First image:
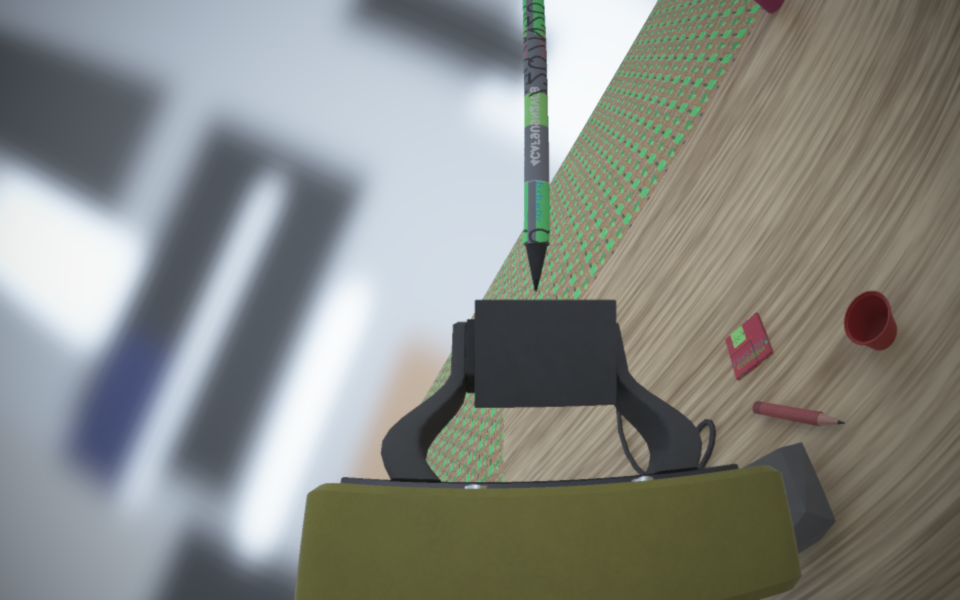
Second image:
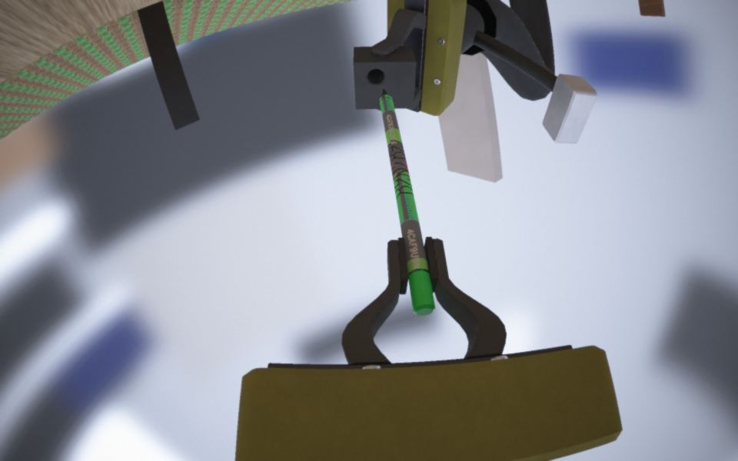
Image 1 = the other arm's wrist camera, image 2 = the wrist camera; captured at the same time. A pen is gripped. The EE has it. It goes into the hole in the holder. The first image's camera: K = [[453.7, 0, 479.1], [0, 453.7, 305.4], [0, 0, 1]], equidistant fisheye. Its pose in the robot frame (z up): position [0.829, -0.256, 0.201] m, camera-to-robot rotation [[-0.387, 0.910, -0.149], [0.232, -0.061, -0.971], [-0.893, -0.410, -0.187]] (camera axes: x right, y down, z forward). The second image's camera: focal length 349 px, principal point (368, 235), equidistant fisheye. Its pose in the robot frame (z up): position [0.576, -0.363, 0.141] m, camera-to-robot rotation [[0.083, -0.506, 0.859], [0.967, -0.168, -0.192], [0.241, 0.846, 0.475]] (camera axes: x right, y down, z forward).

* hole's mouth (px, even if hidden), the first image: (557, 305)
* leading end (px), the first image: (535, 291)
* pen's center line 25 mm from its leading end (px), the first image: (536, 206)
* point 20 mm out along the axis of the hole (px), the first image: (556, 240)
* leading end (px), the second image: (383, 89)
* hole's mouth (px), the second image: (376, 76)
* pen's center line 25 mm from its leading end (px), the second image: (387, 109)
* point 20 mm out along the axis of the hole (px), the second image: (377, 92)
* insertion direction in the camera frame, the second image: [-0.02, -0.80, 0.60]
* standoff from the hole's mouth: 3.9 mm
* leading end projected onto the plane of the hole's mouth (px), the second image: (383, 86)
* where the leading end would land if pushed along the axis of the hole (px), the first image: (535, 304)
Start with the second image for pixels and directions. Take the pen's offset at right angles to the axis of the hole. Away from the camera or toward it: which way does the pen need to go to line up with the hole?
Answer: toward
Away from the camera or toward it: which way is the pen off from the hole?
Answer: away
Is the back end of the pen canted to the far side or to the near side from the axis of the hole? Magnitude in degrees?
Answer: near side, 1°
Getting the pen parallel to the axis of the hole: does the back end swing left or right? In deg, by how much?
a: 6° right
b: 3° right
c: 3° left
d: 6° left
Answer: c
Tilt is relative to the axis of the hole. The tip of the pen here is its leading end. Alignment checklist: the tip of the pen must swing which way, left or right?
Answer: right
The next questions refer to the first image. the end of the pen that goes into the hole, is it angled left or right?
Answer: left
